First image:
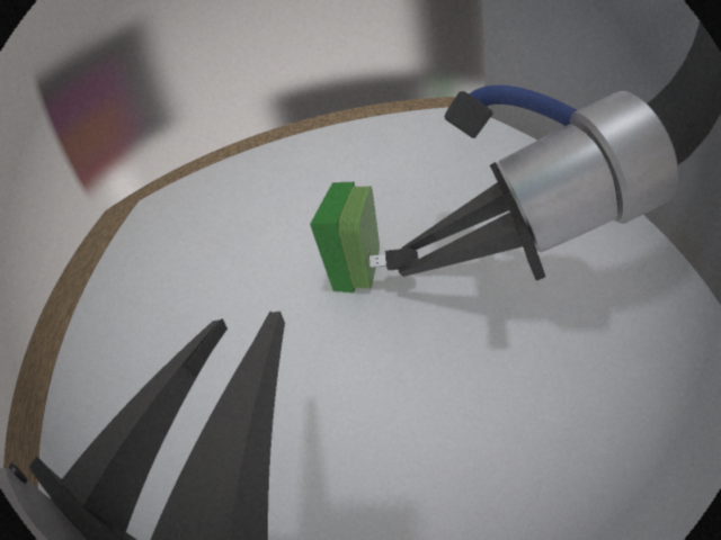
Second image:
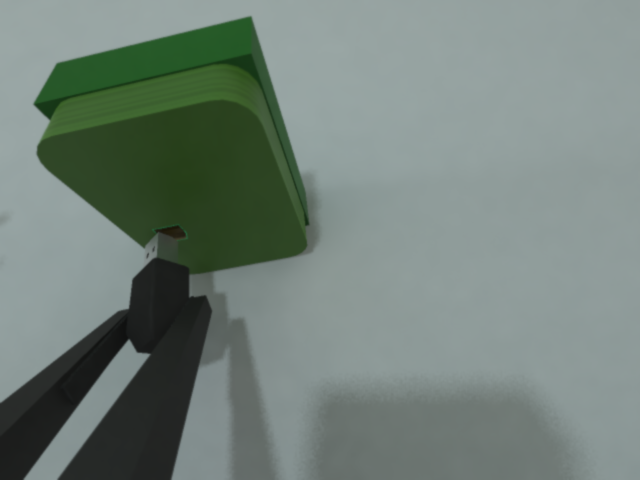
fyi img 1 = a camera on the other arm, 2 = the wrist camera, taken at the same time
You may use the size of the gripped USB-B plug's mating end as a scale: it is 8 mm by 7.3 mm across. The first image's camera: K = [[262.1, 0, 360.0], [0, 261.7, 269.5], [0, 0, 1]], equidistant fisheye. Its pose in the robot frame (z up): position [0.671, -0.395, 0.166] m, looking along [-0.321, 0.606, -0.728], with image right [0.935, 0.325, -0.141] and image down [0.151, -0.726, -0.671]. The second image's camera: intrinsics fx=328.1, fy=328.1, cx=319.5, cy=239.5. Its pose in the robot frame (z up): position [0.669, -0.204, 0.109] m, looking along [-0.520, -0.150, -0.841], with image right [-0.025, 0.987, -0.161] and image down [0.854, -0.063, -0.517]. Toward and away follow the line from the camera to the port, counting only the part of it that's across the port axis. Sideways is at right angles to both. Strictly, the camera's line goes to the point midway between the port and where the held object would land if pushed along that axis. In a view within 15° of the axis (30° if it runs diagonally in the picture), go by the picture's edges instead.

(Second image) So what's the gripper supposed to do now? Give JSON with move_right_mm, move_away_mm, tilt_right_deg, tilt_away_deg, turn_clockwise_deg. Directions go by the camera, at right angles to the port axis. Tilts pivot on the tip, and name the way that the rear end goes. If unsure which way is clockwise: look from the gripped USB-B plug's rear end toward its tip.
{"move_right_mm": 2.3, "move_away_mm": -3.8, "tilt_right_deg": -4, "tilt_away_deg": 8, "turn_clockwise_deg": 31}
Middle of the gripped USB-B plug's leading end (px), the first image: [370, 262]
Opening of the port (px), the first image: [369, 256]
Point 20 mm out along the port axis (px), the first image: [395, 257]
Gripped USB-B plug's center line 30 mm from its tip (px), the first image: [410, 258]
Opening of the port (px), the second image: [172, 233]
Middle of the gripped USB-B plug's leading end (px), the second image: [163, 242]
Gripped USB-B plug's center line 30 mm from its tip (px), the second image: [158, 327]
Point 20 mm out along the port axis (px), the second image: [163, 290]
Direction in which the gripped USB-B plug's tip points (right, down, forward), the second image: [-0.24, -0.77, 0.59]
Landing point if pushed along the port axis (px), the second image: [163, 239]
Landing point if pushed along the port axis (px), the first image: [368, 262]
